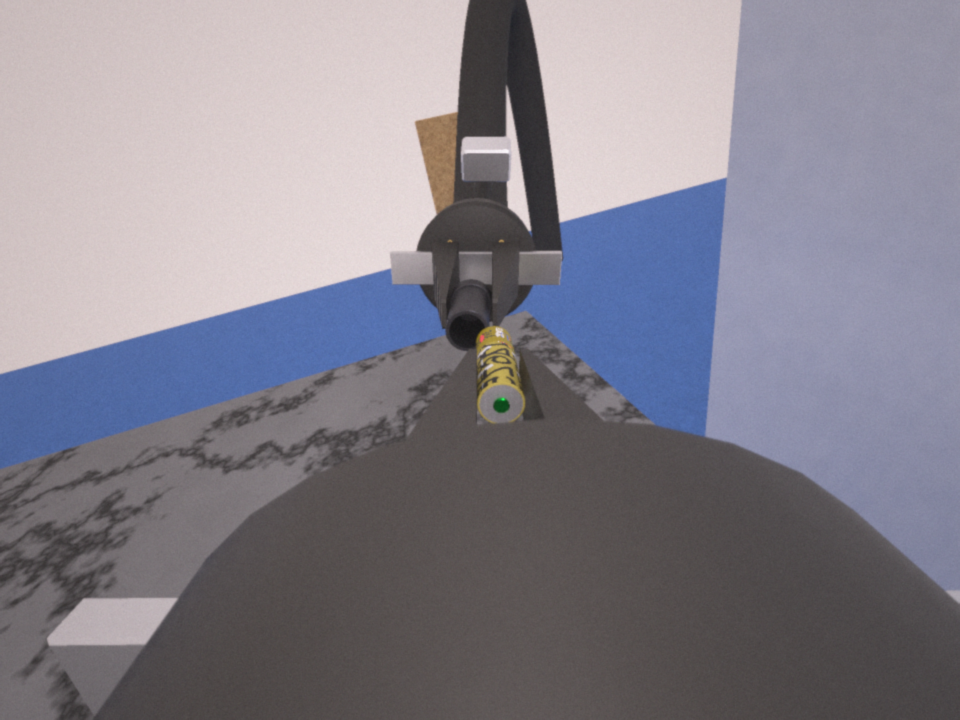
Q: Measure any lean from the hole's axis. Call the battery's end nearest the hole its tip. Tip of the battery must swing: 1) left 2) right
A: 2
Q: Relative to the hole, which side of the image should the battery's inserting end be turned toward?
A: Right
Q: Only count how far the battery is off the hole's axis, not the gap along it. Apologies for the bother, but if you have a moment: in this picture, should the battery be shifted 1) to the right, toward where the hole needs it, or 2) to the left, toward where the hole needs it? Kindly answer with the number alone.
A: 2
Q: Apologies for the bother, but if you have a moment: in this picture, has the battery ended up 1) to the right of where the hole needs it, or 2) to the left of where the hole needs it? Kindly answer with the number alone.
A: 1
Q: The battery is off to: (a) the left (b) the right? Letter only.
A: b
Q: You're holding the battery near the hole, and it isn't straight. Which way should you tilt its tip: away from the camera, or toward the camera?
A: toward
